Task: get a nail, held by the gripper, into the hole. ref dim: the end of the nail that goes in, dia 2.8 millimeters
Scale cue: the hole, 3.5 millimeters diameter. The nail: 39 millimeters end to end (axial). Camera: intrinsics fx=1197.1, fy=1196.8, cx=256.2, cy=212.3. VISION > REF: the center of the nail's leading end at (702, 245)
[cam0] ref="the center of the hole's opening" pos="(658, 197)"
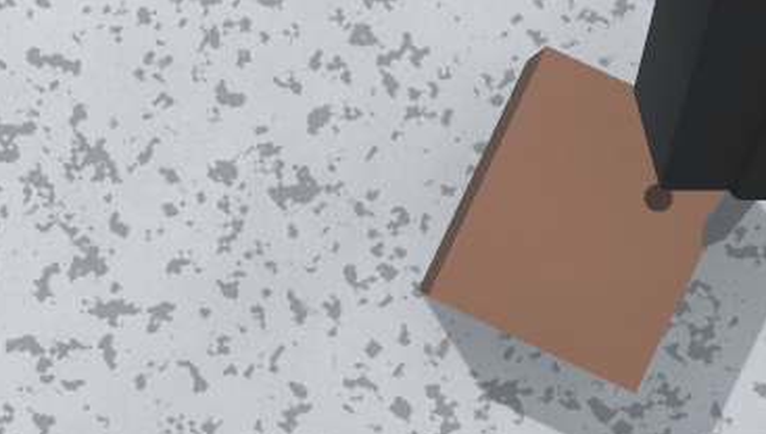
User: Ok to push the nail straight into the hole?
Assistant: No. Tilt the nail's back end 26.3 deg down in the image and 2.8 deg towards the camera, pivoting on its tip. Shift the nail 5.6 mm up in the image. Then push it straight in.

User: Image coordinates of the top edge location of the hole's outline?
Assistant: (658, 183)

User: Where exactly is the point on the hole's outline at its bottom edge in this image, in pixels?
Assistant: (658, 212)

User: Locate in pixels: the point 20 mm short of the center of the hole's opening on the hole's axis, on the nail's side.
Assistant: (711, 194)

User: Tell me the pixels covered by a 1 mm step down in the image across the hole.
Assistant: 8.0

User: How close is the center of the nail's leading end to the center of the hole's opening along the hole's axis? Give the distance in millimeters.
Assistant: 17.4 mm

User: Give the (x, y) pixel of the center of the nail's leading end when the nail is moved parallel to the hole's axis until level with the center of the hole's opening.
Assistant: (657, 242)

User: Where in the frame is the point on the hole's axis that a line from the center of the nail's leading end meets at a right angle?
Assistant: (703, 194)

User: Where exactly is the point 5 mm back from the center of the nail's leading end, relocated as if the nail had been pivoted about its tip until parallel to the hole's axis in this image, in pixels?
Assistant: (717, 246)

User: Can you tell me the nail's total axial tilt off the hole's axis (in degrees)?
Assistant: 26.4
